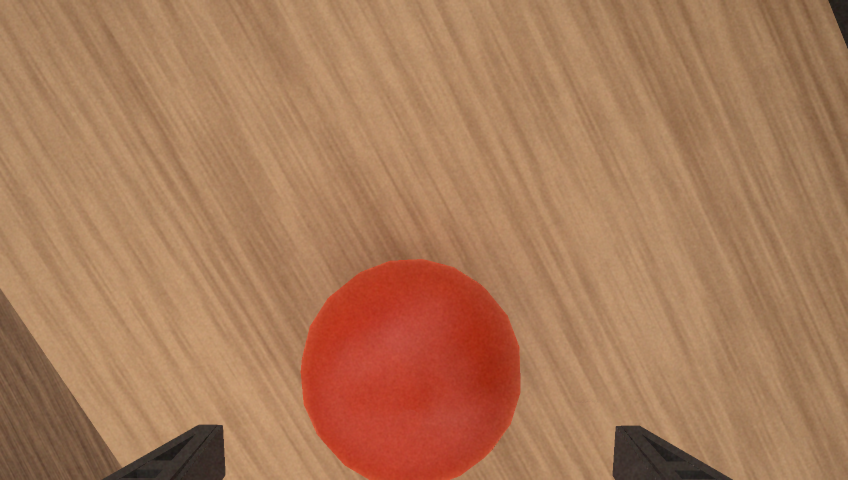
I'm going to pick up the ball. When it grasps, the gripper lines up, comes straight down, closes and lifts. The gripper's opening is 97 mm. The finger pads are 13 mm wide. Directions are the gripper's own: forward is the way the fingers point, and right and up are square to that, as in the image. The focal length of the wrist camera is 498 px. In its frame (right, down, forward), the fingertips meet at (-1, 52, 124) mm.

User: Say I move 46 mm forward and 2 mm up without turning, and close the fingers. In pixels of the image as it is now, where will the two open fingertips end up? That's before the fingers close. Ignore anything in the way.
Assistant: (275, 367) and (560, 368)

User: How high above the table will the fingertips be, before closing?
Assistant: 39 mm

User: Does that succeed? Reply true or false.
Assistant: true

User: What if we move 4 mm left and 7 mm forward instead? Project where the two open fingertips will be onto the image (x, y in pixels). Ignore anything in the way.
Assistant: (218, 434) and (586, 435)
